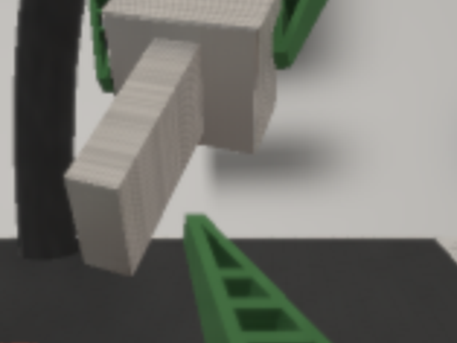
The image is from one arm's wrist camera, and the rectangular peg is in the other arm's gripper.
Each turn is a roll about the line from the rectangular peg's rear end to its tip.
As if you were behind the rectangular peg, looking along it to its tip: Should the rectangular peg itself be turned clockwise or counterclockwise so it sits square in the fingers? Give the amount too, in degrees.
12 deg clockwise
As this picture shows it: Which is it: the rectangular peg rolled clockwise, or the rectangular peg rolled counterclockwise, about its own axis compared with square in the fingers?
clockwise
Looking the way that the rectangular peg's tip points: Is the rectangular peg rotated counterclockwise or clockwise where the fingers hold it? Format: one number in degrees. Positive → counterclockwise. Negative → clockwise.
12
